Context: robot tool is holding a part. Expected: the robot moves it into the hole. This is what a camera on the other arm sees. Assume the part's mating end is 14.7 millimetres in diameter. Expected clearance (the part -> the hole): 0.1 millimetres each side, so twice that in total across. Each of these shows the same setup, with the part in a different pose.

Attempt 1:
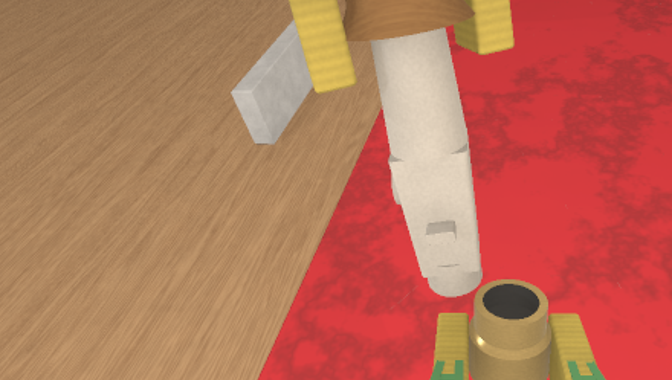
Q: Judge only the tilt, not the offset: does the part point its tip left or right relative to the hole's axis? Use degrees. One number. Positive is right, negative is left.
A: 8
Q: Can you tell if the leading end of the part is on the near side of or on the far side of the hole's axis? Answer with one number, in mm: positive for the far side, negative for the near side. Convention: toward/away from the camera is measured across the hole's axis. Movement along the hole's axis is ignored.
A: 4
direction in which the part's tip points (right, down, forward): [0.15, 0.90, 0.42]

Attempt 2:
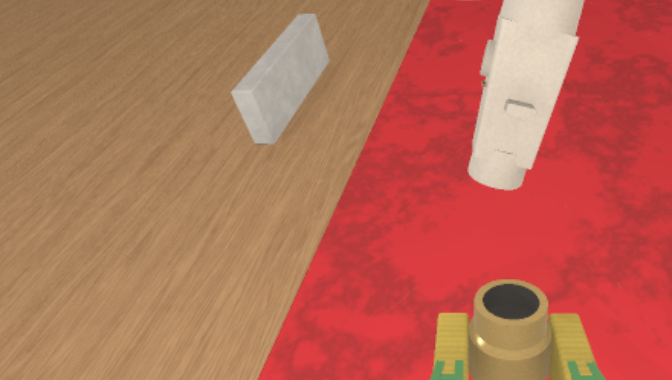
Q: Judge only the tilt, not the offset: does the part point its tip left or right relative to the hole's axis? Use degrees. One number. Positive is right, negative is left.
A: -13
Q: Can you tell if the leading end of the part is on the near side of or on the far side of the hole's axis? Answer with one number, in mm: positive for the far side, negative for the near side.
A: 12
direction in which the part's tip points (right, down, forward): [-0.23, 0.92, 0.33]
